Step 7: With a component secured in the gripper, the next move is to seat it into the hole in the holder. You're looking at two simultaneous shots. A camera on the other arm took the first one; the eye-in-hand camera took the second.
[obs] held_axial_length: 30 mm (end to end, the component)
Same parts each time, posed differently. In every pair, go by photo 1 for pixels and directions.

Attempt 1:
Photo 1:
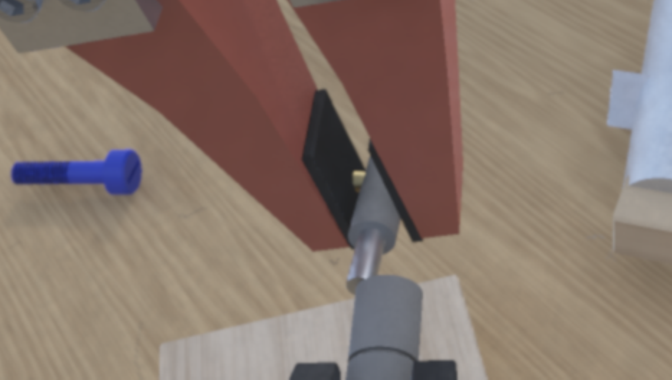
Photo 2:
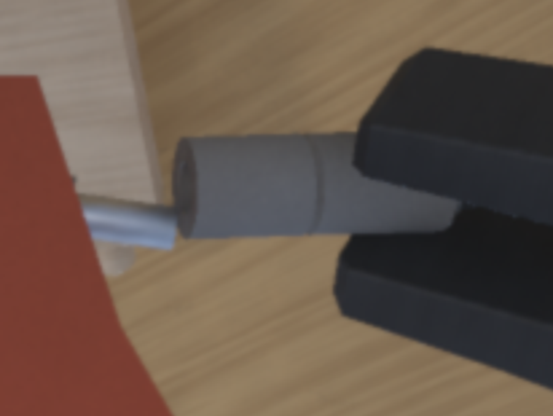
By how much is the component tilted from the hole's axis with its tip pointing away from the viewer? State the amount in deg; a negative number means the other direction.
-12

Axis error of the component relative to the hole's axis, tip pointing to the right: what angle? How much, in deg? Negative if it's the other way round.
-6
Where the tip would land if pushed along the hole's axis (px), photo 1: (359, 290)
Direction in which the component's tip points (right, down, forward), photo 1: [-0.09, 0.56, -0.83]

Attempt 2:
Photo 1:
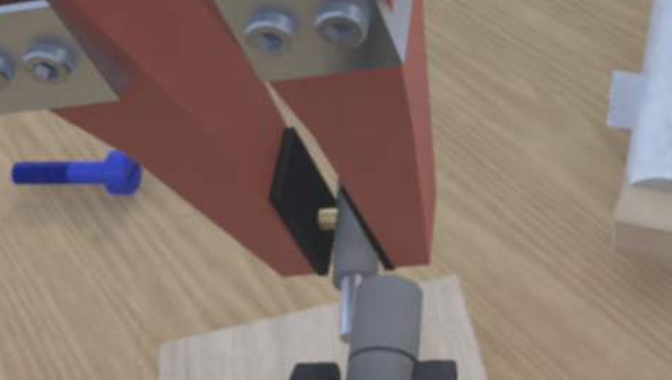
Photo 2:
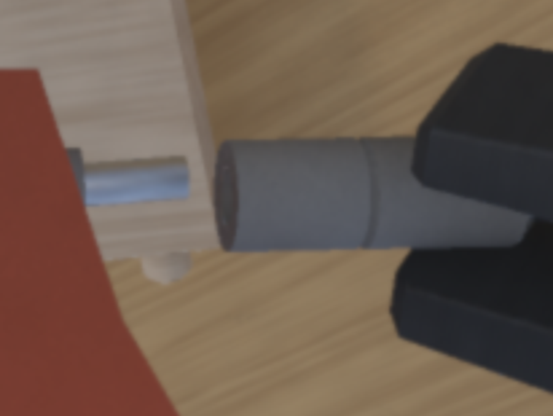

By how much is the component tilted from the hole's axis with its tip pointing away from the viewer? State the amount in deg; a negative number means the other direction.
-1

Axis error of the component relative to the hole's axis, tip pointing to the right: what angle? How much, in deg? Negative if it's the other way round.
4
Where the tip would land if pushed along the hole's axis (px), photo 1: (352, 339)
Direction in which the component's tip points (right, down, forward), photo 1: [0.05, 0.71, -0.70]

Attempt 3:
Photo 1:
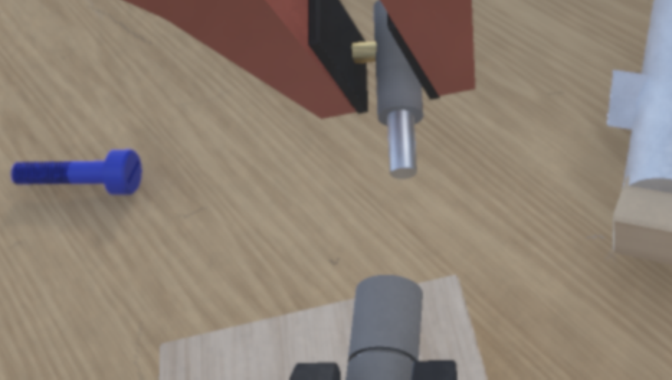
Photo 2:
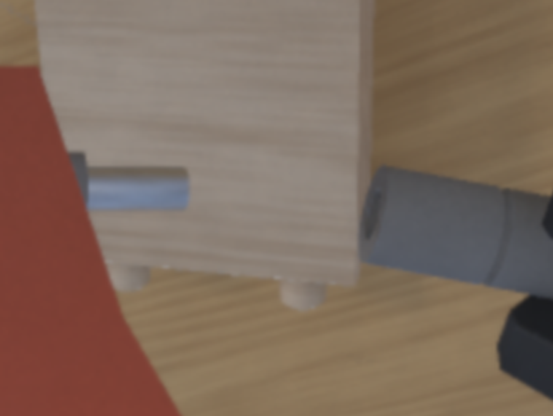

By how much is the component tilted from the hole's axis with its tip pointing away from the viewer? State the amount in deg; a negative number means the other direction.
10

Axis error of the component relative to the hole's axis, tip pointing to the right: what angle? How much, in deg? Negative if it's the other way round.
7
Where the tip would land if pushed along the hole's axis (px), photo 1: (394, 279)
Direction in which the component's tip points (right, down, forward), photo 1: [0.09, 0.84, -0.54]

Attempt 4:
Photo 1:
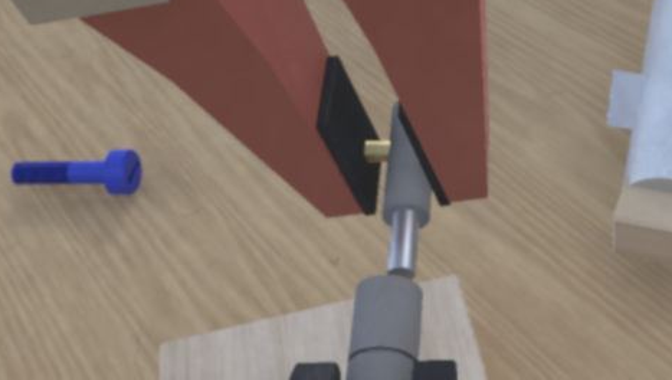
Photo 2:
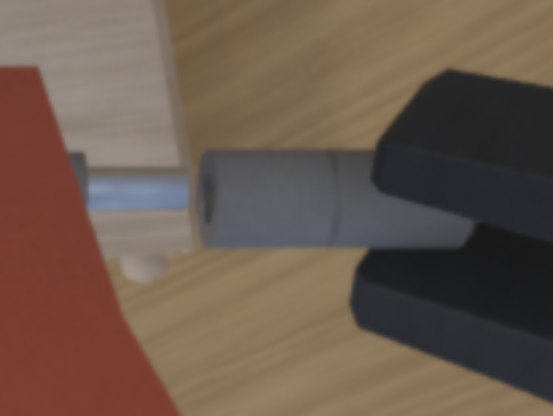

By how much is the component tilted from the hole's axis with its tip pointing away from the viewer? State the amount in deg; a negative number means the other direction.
0

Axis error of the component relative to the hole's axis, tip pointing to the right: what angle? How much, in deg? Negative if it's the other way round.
0
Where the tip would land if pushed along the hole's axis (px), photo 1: (400, 289)
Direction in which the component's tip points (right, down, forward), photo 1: [-0.02, 0.72, -0.69]

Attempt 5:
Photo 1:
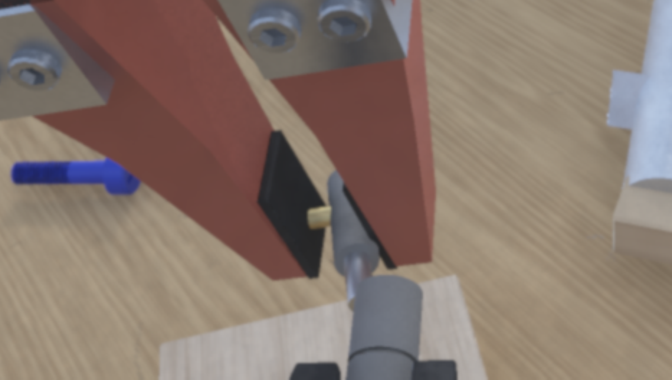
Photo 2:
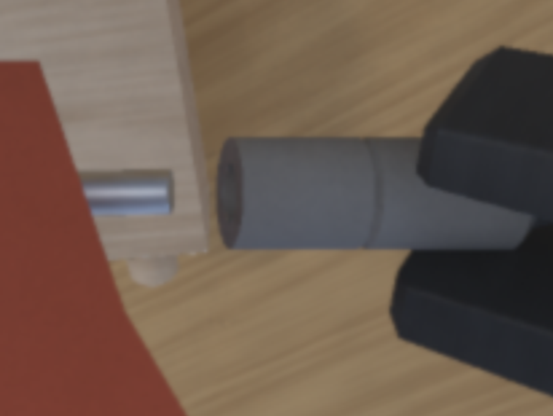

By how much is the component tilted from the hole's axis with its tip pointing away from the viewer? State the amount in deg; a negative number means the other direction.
-19

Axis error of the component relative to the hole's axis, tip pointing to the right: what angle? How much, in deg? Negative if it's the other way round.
9
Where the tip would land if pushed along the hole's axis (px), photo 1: (360, 321)
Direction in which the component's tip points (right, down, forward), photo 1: [0.18, 0.48, -0.86]
